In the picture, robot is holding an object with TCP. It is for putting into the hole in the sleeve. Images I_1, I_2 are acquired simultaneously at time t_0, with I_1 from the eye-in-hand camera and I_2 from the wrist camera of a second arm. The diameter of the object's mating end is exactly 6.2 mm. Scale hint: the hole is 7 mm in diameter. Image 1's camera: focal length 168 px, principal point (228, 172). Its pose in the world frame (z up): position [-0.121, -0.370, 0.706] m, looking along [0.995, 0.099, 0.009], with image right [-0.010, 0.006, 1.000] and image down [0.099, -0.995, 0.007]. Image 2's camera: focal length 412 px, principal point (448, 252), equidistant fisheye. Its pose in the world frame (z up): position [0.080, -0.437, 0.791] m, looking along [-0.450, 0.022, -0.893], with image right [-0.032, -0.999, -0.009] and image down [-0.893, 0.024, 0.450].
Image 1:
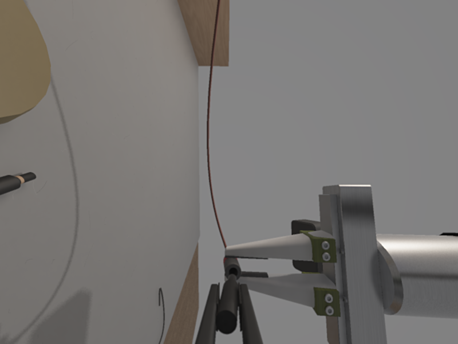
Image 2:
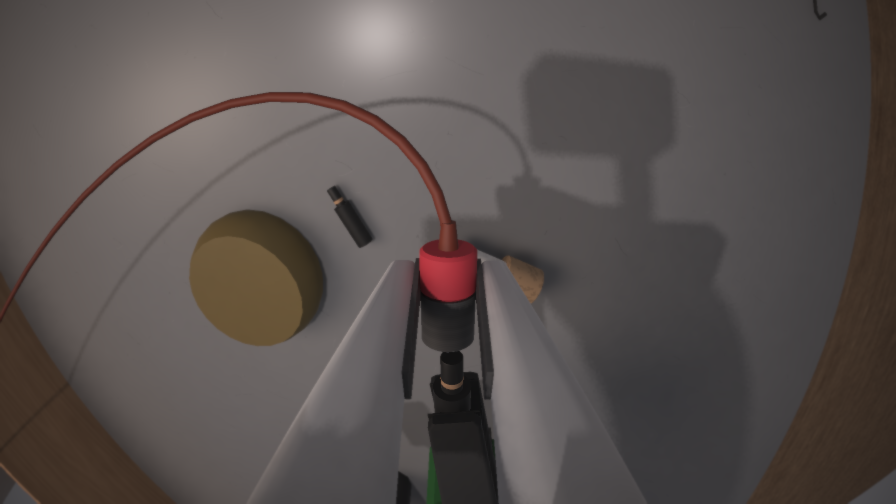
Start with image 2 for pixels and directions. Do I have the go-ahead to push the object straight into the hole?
Not yet. Tilt the object's rear end 10.5 deg toward the camera, pivoting on its tip. Shift the object 1 mm left and 1 mm toward the camera. Then slide it straight in.
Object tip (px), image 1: (232, 278)
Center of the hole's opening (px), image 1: (233, 272)
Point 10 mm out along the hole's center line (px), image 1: (234, 278)
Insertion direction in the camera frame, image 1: [-0.09, 0.13, 0.99]
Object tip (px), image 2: (451, 356)
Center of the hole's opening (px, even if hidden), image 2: (447, 337)
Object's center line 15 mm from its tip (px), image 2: (452, 391)
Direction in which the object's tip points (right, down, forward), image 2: [-0.01, -0.84, -0.54]
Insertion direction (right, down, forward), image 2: [0.01, -0.93, -0.38]
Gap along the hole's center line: 7 mm
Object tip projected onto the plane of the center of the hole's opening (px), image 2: (452, 334)
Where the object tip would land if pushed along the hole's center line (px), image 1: (231, 274)
